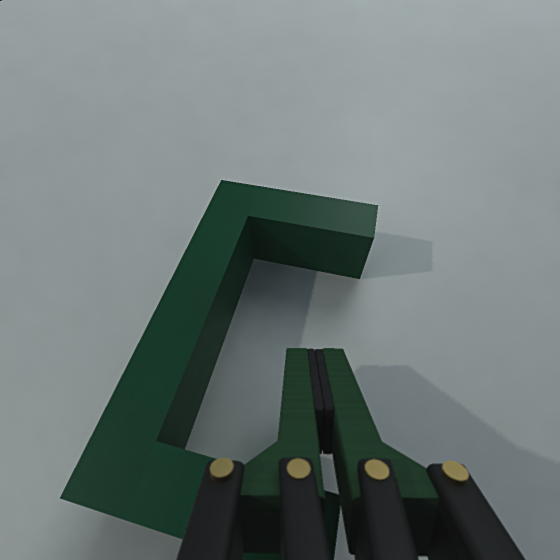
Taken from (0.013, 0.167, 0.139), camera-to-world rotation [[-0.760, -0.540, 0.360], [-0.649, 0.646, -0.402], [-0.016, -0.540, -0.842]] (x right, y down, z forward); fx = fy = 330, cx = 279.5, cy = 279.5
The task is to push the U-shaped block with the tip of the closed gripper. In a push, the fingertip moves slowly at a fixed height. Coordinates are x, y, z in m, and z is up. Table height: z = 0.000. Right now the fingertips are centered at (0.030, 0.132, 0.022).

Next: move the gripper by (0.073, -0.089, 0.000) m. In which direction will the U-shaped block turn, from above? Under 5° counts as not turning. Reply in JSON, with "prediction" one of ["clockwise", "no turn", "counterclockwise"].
{"prediction": "counterclockwise"}
